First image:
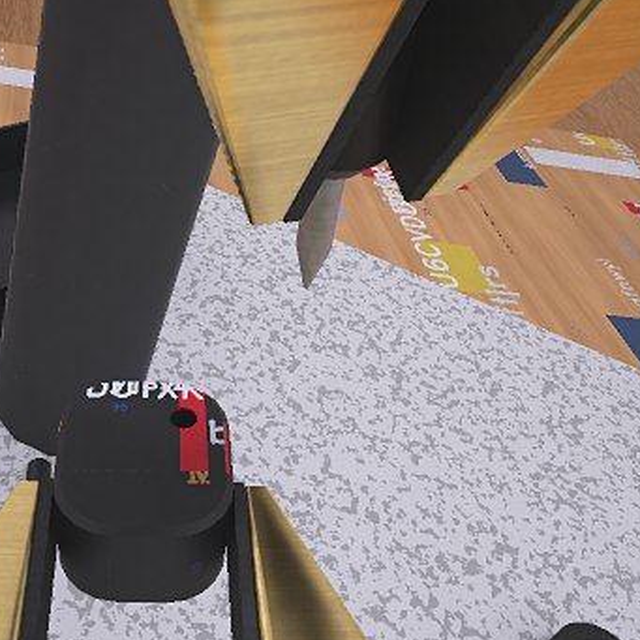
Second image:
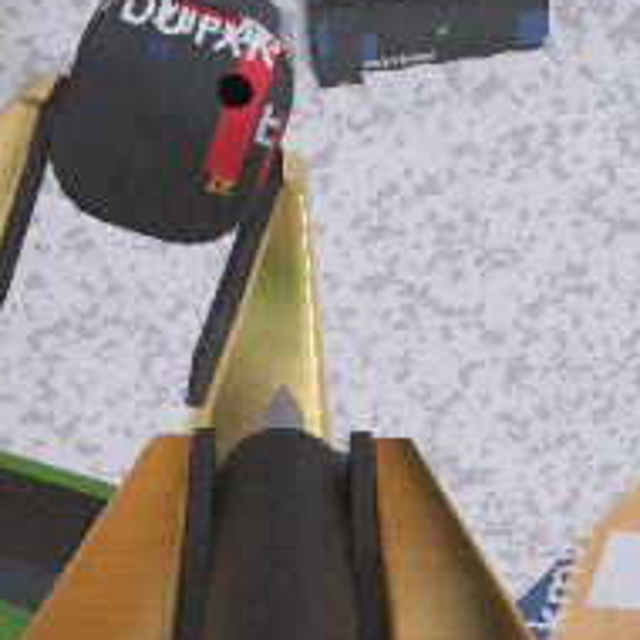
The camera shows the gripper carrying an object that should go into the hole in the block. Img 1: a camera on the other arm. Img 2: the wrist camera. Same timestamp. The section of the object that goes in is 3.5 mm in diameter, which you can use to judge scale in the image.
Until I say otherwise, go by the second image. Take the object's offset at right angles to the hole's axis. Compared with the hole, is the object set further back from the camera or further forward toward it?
Further back
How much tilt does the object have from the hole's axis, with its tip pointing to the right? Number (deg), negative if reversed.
0
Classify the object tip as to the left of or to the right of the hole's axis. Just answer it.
right
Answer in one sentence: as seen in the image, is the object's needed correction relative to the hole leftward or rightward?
Its needed correction is leftward.
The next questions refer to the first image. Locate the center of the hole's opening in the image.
(183, 417)
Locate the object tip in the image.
(306, 287)
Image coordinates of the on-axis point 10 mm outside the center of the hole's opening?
(186, 366)
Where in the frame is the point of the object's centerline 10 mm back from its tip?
(321, 203)
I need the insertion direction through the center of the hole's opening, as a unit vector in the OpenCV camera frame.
[-0.02, 0.76, 0.65]
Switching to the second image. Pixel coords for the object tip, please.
(283, 387)
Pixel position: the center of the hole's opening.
(235, 91)
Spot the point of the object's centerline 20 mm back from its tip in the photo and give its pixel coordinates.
(282, 511)
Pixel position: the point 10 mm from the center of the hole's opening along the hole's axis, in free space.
(231, 118)
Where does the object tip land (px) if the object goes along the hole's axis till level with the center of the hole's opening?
(285, 239)
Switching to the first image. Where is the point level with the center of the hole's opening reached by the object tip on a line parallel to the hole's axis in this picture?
(267, 502)
